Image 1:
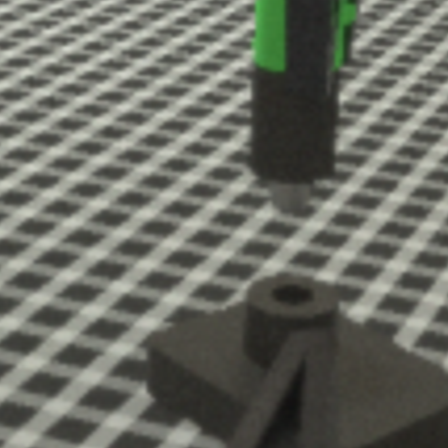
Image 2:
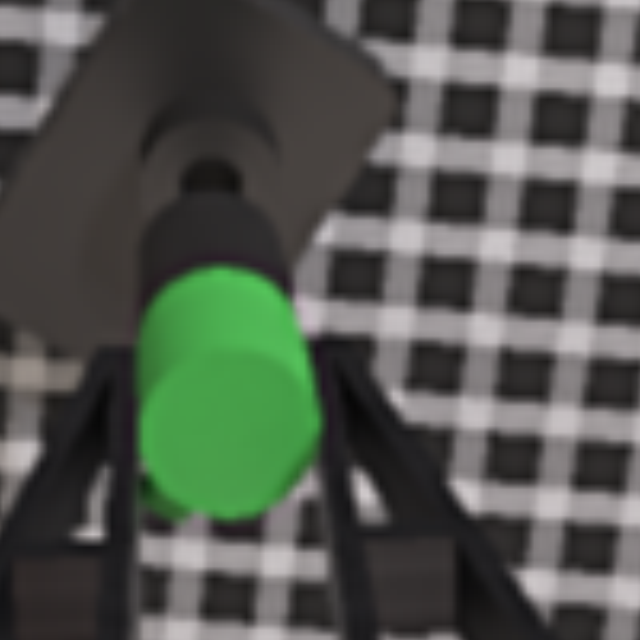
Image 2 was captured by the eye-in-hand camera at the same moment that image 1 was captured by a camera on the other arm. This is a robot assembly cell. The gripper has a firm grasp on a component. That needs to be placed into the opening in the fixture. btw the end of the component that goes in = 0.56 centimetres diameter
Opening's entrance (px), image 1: (292, 294)
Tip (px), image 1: (289, 206)
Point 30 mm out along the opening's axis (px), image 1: (305, 95)
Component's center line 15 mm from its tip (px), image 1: (295, 105)
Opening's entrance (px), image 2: (211, 187)
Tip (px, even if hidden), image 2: (207, 234)
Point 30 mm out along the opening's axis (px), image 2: (218, 335)
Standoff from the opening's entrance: 13 mm
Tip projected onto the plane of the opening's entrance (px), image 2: (204, 175)
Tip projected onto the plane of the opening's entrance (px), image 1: (283, 295)
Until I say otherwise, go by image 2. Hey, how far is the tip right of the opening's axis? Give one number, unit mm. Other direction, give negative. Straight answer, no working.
-1
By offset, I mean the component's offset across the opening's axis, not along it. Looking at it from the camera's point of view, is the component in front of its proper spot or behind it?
front
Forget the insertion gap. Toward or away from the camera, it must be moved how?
Away from the camera
